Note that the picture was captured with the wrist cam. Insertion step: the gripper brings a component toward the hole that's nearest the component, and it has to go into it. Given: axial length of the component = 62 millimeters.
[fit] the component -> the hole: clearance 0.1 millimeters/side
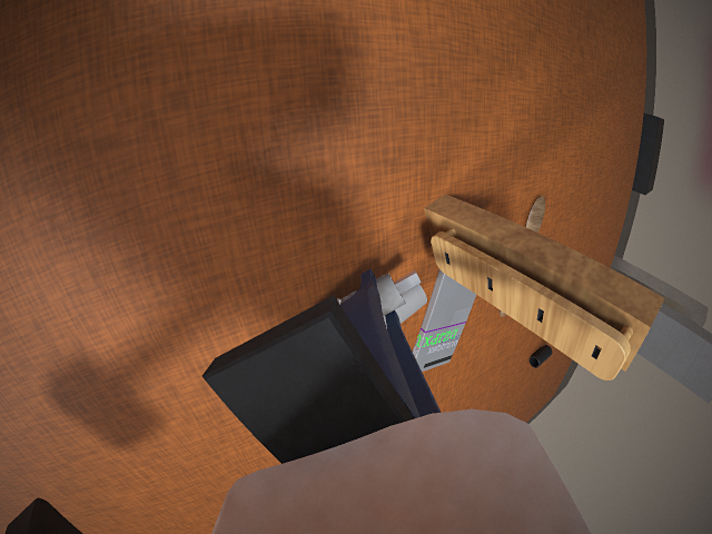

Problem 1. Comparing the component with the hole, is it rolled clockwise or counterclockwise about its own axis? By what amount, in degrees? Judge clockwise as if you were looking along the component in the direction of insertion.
Unclear from this view: probably between 19° clockwise and 17° counterclockwise. A closer look or another angle would help.
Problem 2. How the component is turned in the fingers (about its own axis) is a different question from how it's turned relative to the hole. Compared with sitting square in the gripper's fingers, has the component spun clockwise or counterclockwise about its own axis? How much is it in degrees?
Can't tell exactly from this view: somewhere between 34° clockwise and 1° counterclockwise. I'd look again from closer, or from another side.
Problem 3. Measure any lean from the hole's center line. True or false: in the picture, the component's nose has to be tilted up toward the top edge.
True
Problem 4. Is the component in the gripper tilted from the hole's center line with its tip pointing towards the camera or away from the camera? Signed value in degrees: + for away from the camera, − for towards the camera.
-18
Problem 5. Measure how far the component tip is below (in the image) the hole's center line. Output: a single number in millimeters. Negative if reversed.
-1.9
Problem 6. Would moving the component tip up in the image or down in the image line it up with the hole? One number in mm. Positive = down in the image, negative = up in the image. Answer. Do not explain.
1.9
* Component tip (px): (418,276)
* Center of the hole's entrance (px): (447,258)
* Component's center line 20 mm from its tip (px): (383,295)
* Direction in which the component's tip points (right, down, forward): [0.86, -0.50, -0.10]
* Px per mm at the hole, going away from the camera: 0.9
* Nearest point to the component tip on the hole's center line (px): (421,278)
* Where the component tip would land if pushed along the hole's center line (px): (444,256)
